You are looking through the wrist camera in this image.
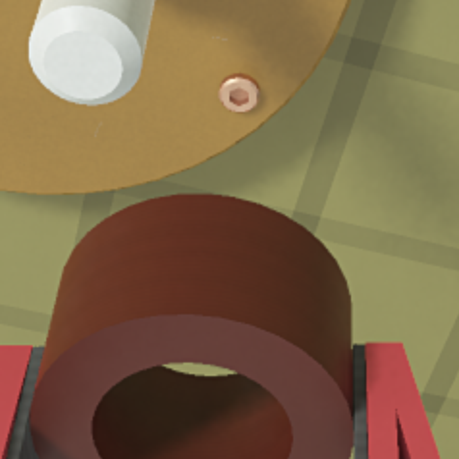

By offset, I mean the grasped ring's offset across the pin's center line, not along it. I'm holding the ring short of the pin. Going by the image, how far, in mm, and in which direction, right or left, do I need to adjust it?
16.3 mm, left
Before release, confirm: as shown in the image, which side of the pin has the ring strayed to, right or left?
Right
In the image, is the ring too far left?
No
